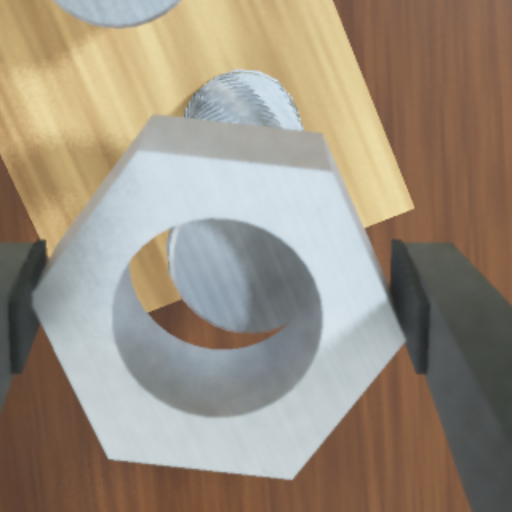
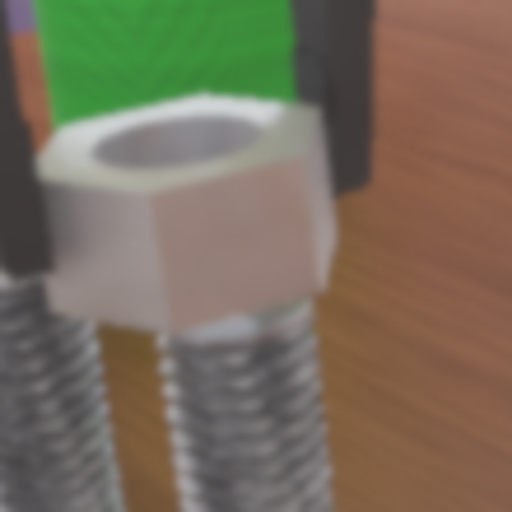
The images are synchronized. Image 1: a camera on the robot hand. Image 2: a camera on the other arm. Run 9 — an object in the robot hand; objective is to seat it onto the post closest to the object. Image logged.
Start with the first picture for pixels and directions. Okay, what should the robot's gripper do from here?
Shift the object 3 mm right and 1 mm away from the camera. Then slide it straight on.
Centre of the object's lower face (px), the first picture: (221, 262)
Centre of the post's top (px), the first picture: (252, 258)
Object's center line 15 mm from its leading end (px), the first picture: (217, 312)
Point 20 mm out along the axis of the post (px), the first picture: (257, 327)
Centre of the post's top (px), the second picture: (233, 304)
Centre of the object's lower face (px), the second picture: (199, 274)
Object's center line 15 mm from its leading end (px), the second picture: (179, 157)
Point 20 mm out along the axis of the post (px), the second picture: (214, 148)
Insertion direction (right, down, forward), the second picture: [0.05, 0.89, 0.44]
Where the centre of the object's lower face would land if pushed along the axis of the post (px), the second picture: (203, 309)
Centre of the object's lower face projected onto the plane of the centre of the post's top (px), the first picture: (221, 248)
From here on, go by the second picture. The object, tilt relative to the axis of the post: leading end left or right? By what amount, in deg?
Right, 2°
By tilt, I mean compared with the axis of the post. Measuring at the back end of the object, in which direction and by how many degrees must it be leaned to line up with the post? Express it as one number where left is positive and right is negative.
-2°
